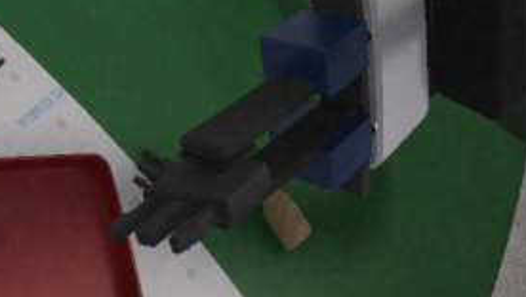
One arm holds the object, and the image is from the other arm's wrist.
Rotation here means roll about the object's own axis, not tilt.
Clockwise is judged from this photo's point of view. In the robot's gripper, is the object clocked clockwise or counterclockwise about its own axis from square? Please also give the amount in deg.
counterclockwise, 14°
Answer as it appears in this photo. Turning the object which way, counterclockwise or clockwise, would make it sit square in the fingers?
clockwise
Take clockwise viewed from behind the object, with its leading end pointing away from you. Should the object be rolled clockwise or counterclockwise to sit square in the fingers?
counterclockwise
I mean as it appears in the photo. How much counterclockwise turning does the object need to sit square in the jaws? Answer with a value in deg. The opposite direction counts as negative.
-14
